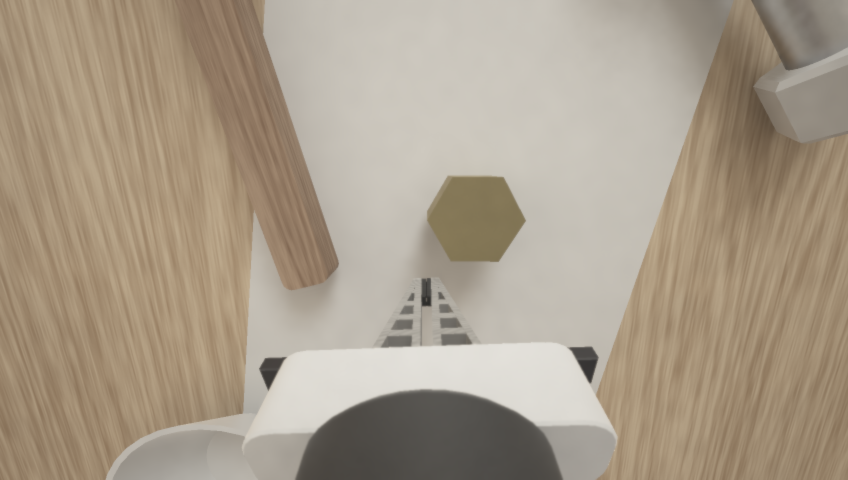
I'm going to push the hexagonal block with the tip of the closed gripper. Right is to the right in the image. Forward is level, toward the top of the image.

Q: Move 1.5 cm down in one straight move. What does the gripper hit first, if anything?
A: Nothing

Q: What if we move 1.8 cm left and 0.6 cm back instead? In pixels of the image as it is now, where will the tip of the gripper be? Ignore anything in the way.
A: (392, 293)

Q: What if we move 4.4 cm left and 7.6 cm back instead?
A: (351, 403)

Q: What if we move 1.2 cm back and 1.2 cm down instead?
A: (426, 295)

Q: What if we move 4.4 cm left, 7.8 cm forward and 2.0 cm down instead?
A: (347, 135)

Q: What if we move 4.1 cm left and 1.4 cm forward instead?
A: (348, 258)

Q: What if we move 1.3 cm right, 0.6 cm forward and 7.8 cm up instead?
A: (469, 363)
